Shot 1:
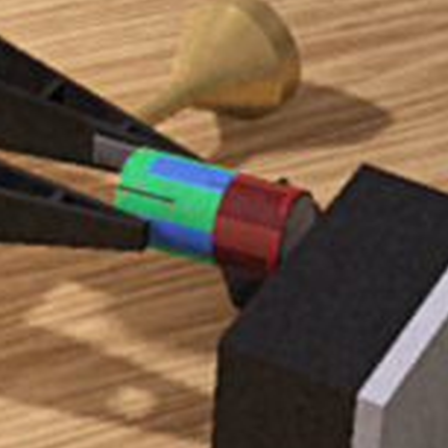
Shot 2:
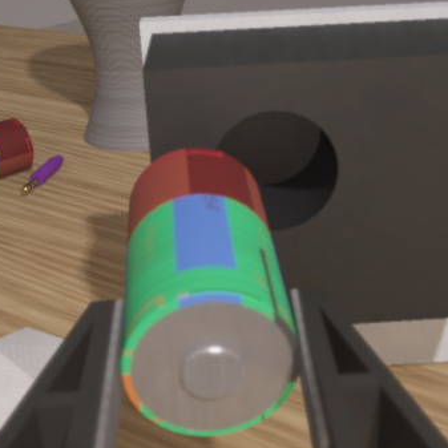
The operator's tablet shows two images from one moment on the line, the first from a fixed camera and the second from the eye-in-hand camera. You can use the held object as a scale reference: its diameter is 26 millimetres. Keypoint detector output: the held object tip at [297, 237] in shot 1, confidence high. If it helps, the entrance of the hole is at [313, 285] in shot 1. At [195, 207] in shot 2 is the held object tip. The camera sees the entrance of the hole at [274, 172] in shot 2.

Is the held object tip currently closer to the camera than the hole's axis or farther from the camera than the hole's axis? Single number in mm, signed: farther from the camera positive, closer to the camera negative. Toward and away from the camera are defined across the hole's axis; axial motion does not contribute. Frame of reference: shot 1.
+13.8

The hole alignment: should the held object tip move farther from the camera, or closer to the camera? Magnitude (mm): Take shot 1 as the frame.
Closer, 13.8 mm

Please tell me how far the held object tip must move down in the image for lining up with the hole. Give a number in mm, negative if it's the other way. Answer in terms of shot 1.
+10.1

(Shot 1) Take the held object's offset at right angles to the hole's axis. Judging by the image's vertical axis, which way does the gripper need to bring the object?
Down

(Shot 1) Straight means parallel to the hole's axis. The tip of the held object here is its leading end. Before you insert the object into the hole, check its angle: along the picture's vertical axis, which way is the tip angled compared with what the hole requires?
Up

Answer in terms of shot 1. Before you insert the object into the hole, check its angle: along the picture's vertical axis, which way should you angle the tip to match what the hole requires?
Down
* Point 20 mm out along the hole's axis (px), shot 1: [246, 259]
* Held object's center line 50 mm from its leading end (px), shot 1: [132, 193]
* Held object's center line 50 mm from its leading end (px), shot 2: [212, 369]
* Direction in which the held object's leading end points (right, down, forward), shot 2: [-0.09, -0.45, 0.89]
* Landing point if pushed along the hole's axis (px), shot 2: [195, 183]
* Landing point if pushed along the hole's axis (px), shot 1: [341, 254]

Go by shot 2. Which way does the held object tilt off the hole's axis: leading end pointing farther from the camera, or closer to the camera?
Closer

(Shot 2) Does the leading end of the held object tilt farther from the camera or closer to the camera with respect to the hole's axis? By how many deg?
Closer, 5.2 degrees

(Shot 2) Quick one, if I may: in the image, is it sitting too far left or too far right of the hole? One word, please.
left

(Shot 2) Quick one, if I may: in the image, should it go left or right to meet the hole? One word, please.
right
